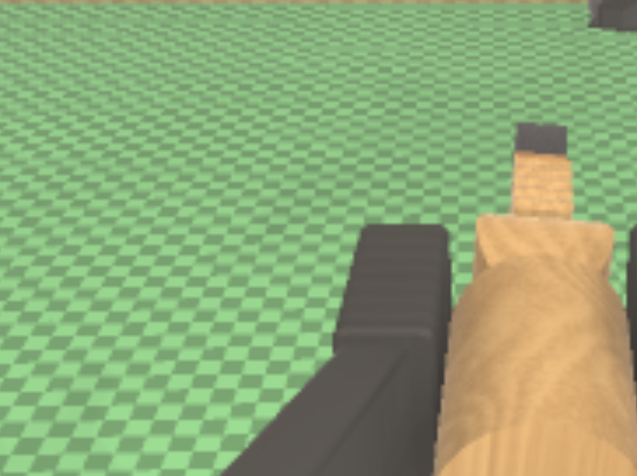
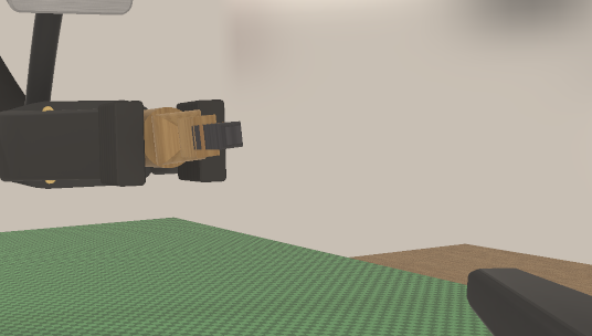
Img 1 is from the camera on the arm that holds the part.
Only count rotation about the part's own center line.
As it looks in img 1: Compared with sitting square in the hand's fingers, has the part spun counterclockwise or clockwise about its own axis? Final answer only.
Clockwise

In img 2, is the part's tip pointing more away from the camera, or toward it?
Toward

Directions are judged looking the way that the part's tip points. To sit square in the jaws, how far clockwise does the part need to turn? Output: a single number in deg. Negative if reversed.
-5
